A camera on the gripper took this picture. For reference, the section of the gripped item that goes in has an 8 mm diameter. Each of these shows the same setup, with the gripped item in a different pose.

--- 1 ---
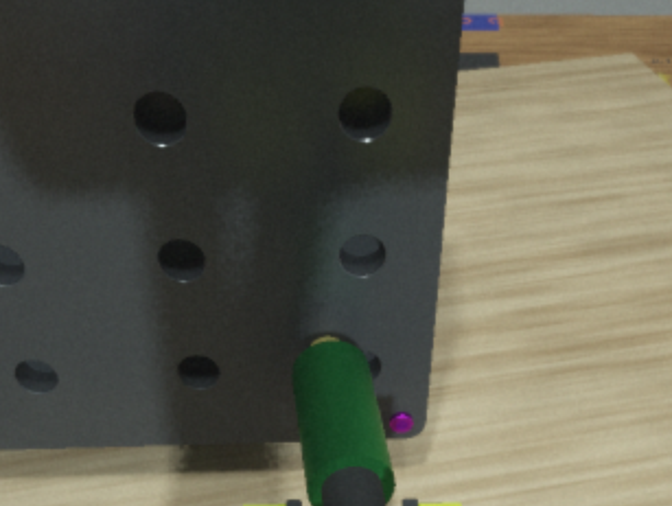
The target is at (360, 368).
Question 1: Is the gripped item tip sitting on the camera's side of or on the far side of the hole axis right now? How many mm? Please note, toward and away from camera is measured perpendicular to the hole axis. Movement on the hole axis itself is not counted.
Camera's side, 5.0 mm
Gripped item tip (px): (326, 352)
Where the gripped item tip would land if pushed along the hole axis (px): (326, 351)

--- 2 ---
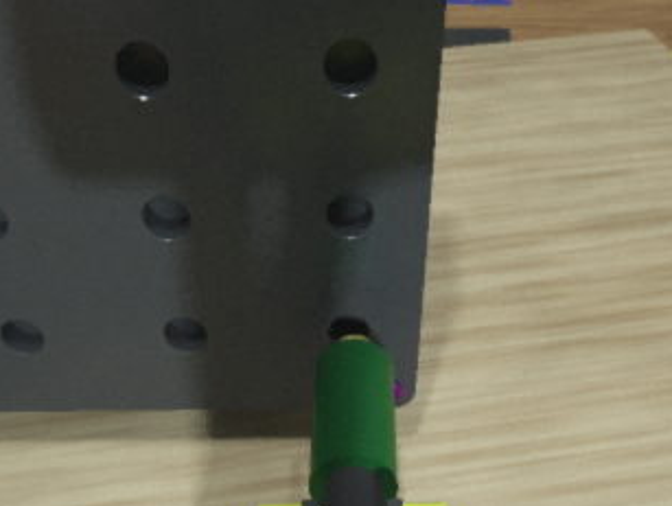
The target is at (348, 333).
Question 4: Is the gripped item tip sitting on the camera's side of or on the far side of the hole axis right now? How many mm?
Far side, 1.2 mm
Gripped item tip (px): (354, 350)
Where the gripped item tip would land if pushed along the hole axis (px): (353, 338)

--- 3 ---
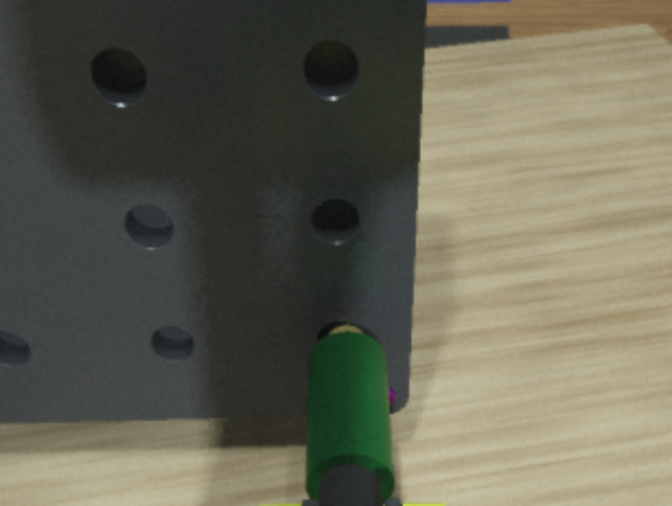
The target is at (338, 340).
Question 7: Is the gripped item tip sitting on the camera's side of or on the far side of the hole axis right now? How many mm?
Far side, 0.1 mm
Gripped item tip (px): (346, 341)
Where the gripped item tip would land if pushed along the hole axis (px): (346, 340)

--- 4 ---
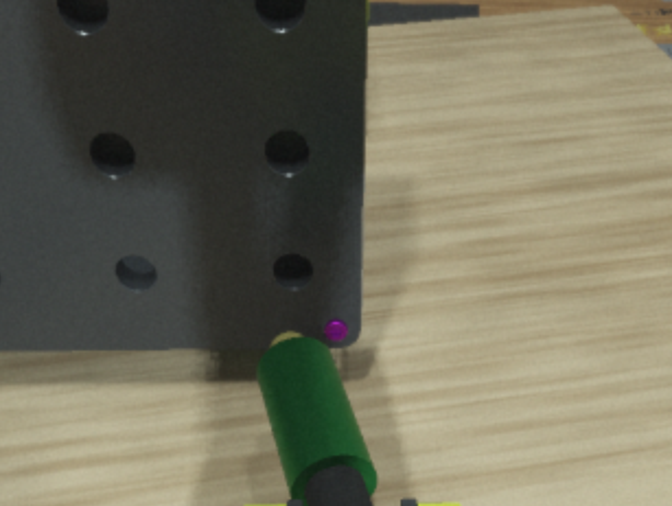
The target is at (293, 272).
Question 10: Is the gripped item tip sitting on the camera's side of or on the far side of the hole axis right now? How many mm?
Far side, 3.6 mm
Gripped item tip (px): (288, 348)
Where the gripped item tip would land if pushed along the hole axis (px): (291, 286)

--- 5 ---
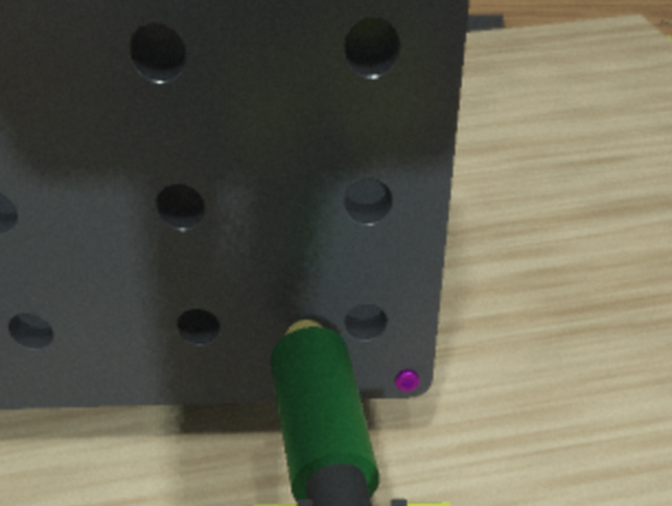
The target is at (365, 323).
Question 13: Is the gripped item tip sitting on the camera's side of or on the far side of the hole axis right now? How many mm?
Far side, 0.2 mm
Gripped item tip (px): (305, 335)
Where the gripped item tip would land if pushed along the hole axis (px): (304, 327)

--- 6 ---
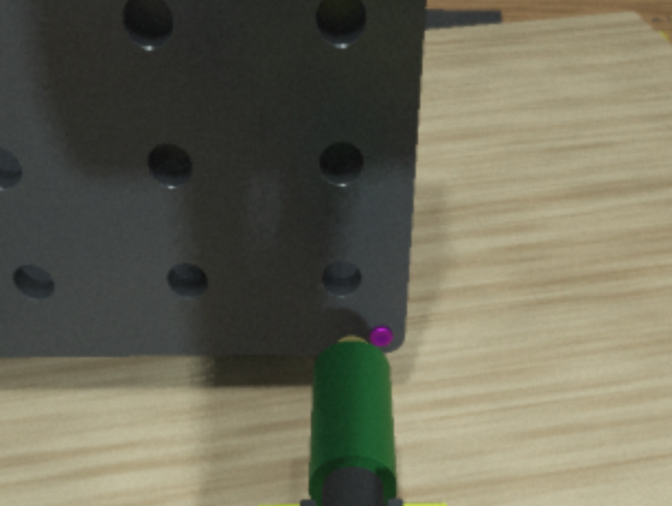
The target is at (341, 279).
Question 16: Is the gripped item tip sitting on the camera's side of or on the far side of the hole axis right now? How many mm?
Far side, 2.5 mm
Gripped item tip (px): (351, 352)
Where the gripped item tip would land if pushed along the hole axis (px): (349, 289)
